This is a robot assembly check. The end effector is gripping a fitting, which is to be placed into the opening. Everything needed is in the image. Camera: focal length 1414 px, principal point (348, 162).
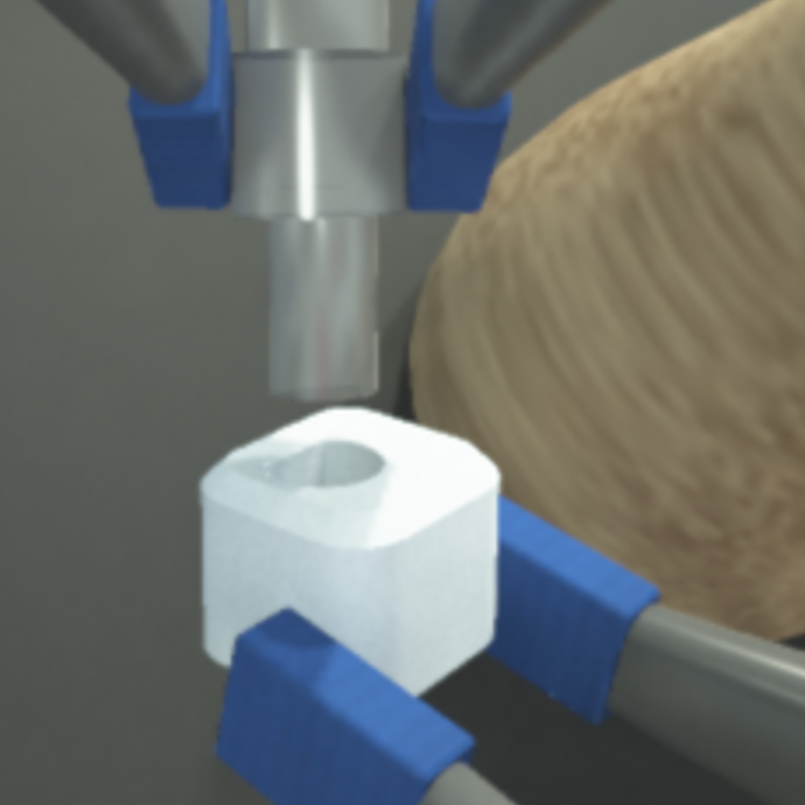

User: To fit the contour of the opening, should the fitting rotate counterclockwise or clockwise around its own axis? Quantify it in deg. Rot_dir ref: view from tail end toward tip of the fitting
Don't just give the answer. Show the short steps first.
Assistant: Across its tip, its midline runs from (277, 397) to (368, 387)
Matched to the opening, that would run from (289, 399) to (356, 385)
So it's rolled about 21° clockwise
Answer: 21° counterclockwise
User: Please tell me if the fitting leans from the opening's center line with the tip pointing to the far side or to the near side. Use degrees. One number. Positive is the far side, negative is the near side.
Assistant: -12
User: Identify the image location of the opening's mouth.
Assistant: (323, 460)
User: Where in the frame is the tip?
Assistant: (323, 392)
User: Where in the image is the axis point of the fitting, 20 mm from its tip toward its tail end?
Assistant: (320, 198)
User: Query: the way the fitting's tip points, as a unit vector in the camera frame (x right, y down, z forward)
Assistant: [0.02, 1.00, 0.00]
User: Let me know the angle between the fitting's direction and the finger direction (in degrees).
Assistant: 67
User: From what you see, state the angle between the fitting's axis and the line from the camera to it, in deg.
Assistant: 81
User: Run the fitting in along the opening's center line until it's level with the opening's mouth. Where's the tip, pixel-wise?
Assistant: (323, 460)
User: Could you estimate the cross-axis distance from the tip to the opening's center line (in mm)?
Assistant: 0.1
